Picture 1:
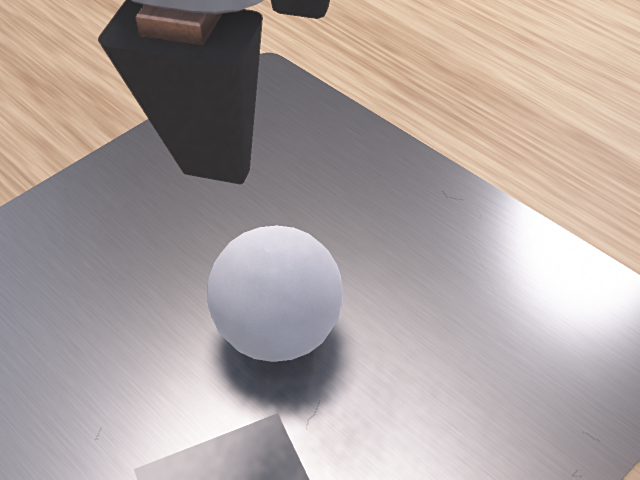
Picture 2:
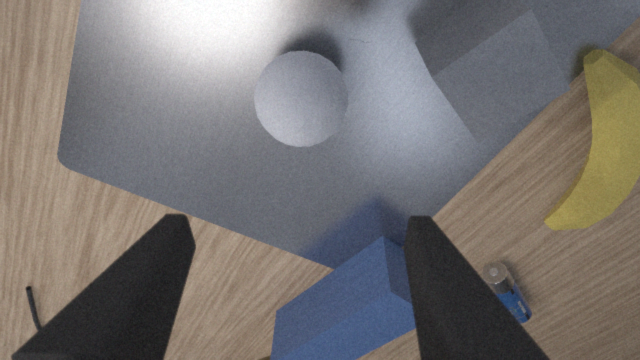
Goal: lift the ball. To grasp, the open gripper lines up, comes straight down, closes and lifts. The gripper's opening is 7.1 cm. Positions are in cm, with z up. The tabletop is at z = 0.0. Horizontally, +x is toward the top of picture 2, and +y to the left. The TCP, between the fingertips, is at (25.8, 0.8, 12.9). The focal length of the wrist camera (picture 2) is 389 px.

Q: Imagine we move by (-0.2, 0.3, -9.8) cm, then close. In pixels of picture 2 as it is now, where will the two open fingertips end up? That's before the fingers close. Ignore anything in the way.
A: (238, 100) and (371, 100)

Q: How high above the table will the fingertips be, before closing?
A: 3.2 cm

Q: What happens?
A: It's held firmly, and lifts cleanly.
